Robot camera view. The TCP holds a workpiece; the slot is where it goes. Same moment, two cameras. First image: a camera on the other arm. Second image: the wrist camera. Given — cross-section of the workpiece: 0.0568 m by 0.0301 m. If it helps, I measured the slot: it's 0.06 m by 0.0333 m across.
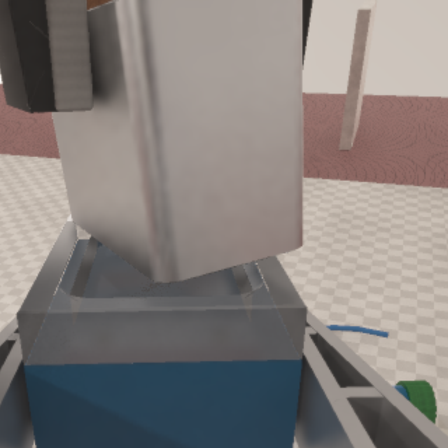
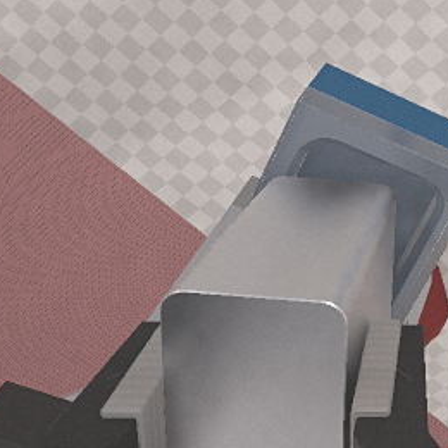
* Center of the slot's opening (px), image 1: [160, 241]
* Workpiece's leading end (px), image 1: [171, 230]
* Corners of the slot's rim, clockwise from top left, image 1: [97, 209], [222, 206], [258, 290], [64, 294]
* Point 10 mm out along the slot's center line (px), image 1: [159, 195]
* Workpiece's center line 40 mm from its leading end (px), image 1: [147, 16]
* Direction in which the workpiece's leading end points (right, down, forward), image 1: [0.12, 0.89, 0.45]
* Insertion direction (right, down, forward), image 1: [0.02, 0.89, 0.45]
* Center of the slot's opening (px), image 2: [327, 268]
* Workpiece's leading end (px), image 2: [329, 288]
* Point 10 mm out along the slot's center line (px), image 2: [317, 297]
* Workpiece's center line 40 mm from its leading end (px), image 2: [257, 439]
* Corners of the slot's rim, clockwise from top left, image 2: [313, 138], [444, 194], [339, 384], [214, 340]
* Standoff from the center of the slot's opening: 3 mm
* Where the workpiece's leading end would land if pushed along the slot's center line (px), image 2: [332, 280]
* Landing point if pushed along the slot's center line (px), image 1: [171, 244]
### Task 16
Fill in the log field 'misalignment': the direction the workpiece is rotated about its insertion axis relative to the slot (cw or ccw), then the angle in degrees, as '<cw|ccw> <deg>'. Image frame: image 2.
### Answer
ccw 23.2
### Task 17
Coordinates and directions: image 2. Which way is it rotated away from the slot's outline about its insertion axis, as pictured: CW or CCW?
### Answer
CCW
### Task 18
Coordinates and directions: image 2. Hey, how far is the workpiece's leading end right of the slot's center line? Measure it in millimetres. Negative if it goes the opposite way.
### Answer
2
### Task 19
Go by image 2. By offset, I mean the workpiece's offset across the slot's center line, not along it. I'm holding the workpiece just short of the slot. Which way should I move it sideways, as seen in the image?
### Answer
Left.
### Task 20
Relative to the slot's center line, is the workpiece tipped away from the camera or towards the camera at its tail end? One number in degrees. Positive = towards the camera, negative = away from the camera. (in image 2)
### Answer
0.5
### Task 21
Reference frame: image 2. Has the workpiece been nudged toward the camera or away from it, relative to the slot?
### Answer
Away from it
